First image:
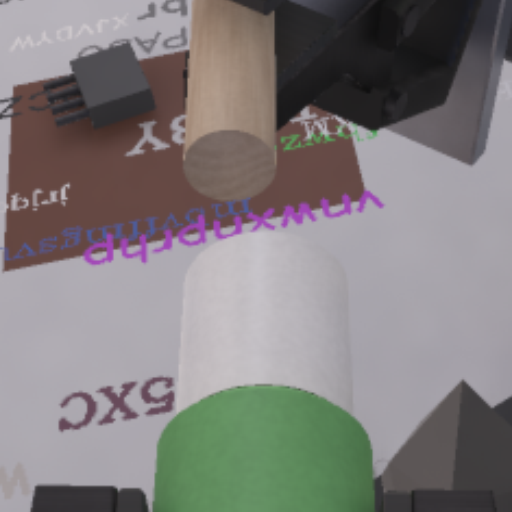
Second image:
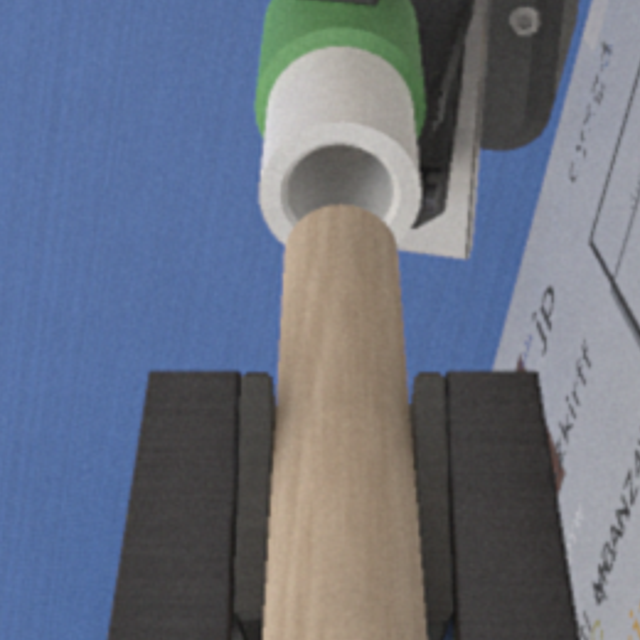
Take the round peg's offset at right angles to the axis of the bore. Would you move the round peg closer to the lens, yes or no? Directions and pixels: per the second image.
No
